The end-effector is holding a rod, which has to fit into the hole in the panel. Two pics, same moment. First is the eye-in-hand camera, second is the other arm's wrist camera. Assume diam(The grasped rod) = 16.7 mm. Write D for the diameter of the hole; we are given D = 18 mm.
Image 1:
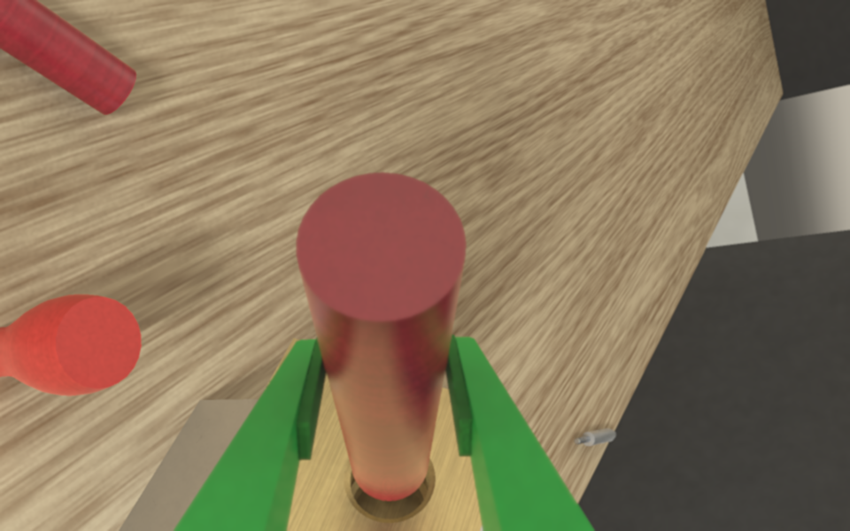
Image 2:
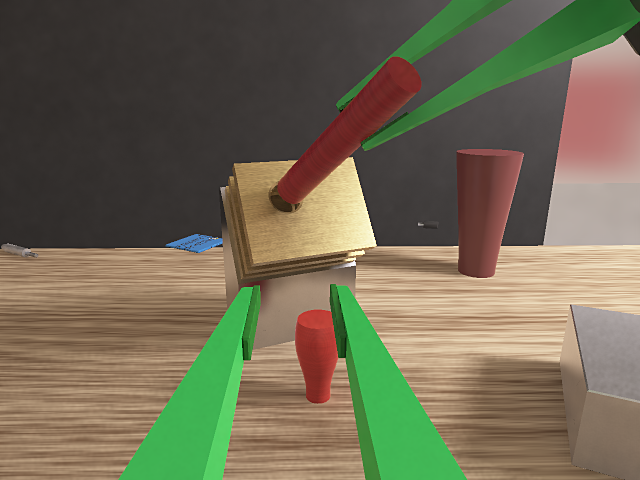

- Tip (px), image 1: (389, 460)
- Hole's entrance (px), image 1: (389, 477)
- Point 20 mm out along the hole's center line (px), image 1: (391, 437)
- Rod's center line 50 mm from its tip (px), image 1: (387, 389)
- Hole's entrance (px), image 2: (286, 196)
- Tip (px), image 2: (290, 190)
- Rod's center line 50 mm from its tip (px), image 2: (339, 141)
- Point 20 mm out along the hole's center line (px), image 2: (296, 181)
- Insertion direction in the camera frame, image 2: [-0.33, 0.31, 0.89]
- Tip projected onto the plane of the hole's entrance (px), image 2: (286, 196)
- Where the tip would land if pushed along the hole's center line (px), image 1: (389, 478)
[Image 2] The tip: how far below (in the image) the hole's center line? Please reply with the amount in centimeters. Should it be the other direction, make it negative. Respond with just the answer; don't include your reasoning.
0.00
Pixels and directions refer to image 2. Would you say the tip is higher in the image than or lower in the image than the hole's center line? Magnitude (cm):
0.00 cm
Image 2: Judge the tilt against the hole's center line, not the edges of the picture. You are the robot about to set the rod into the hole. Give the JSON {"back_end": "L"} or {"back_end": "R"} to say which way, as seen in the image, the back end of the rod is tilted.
{"back_end": "R"}
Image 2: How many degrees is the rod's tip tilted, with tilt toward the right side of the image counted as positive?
-11°
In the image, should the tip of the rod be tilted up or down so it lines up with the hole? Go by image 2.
up
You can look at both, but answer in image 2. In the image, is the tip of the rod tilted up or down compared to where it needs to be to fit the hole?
down
